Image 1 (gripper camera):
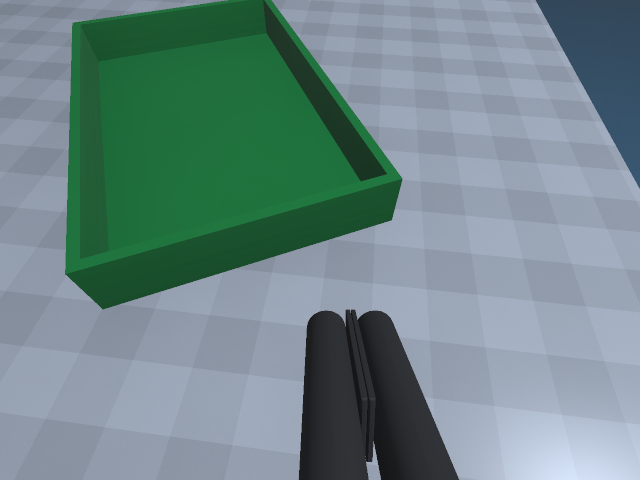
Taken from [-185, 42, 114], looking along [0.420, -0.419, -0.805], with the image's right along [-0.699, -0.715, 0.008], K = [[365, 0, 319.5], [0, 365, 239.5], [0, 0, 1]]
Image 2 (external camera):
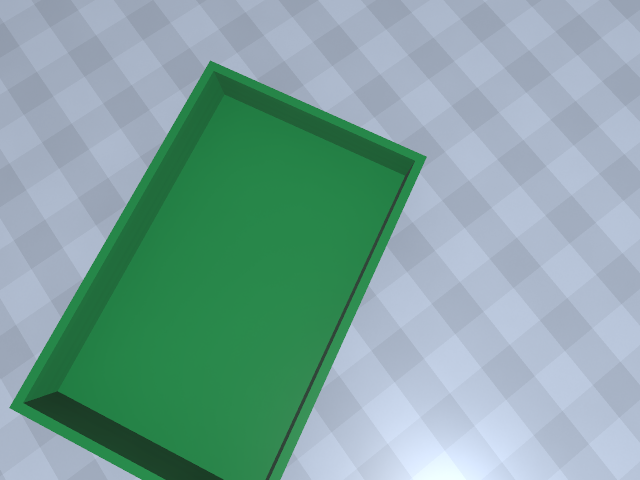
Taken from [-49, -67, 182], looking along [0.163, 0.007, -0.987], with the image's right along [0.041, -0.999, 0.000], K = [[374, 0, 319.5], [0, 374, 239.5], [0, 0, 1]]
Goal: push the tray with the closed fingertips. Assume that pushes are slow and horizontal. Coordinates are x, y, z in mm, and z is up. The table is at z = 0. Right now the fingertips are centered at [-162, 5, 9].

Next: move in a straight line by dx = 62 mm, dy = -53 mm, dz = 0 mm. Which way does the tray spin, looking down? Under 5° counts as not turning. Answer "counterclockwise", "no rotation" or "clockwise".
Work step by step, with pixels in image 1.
The push goes from [349, 332] to [328, 153].
In image 1, it goes mostly up.
The center of mass is at [211, 116]. Projected to the push's height, it's at [209, 111].
The push's line passes right of the center of mass.
Pushing up, right of the center of mass, turns it counterclockwise.
Answer: counterclockwise

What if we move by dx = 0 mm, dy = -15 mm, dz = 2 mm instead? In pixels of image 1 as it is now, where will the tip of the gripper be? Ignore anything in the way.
[384, 296]

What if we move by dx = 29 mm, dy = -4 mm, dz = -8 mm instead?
[296, 277]
